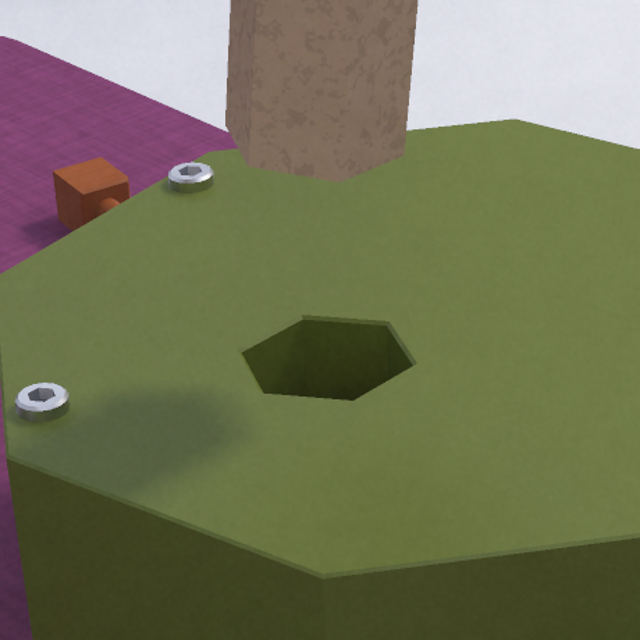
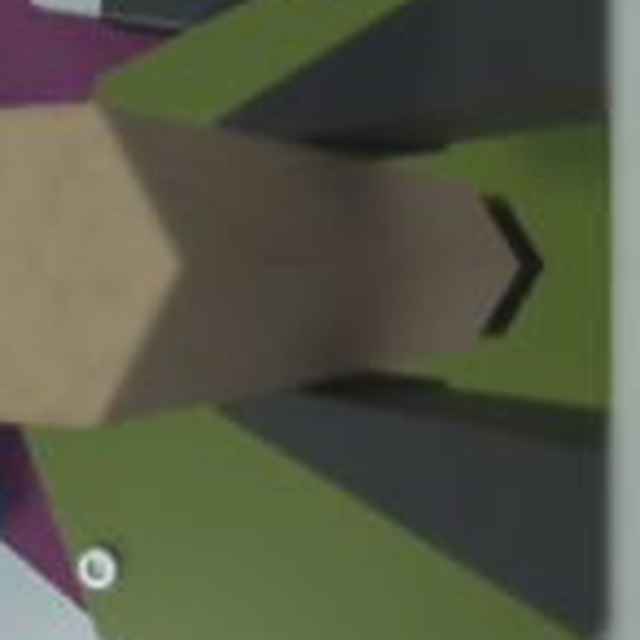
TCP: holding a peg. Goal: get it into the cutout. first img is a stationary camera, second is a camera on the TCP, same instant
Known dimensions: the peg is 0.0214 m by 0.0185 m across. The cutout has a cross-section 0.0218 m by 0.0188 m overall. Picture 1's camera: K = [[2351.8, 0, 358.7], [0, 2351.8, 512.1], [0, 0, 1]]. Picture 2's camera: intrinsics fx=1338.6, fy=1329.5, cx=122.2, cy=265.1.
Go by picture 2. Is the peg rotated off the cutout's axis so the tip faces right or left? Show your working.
Tip at (424, 265)
50 mm back along its center line: (247, 265)
If it were straight, that would be at (317, 265)
The difference has a component of 70.8 px left
At about 12.16 px/mm, that's 70.8 / 12.16 = 5.8 mm
Its rear end leans asin(5.8 / 50) = 7° that way, so its tip points right
Answer: Right
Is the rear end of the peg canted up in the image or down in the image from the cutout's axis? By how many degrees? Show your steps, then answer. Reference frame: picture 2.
Tip at (424, 265)
50 mm back along its center line: (247, 265)
If it were straight, that would be at (317, 265)
The difference has a component of 0.3 px up in the image
At about 12.44 px/mm, that's 0.3 / 12.44 = 0.0 mm
Its rear end leans asin(0.0 / 50) = 0° that way
Answer: 0 degrees
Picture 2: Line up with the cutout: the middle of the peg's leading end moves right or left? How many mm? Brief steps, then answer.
Tip at (424, 265), cutout at (460, 265)
Gap along the axis ≈ 28.7 mm
Pushed straight in, it lands at (460, 265)
Its miss has a component of 0.2 px right
Scale that way ≈ 7.65 px/mm
Offset = 0.2 / 7.65 = 0.0 mm
Answer: 0.0 mm
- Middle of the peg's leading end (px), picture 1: (314, 140)
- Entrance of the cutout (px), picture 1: (326, 356)
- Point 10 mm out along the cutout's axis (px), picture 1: (322, 283)
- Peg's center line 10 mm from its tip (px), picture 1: (319, 60)
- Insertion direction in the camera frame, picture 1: [0.04, 0.83, 0.55]
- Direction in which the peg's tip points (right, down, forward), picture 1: [-0.07, 0.82, 0.57]
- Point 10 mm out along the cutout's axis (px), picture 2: (448, 265)
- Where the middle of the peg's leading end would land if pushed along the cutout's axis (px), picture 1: (326, 356)
